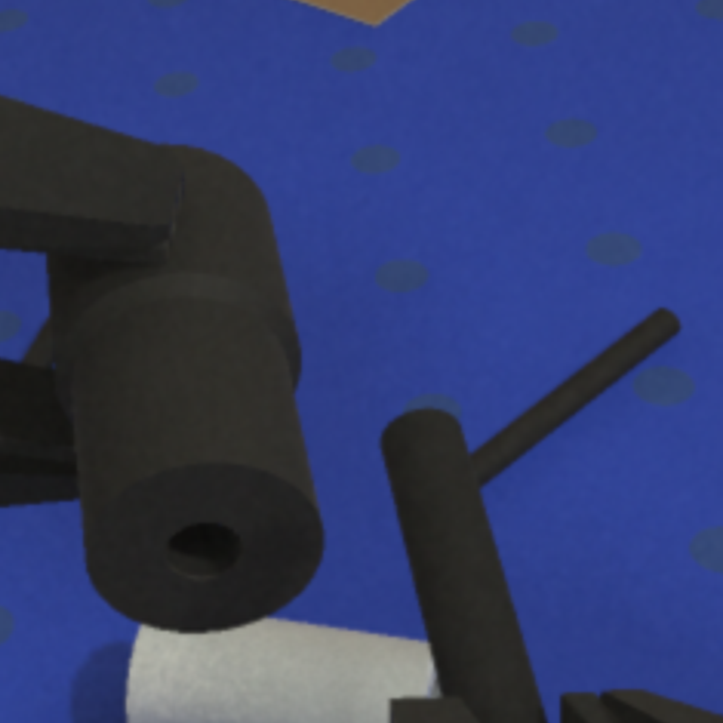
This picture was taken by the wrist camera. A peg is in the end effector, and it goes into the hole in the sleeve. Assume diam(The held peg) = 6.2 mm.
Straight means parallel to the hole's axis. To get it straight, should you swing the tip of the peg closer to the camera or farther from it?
farther
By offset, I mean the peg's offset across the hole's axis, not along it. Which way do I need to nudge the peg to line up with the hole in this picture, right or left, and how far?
Left, 18.5 mm
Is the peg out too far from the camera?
No
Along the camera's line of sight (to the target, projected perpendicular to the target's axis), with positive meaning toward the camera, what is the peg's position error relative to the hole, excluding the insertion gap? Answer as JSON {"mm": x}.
{"mm": 15.7}
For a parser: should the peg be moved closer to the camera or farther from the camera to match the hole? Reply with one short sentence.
It should be moved farther from the camera.
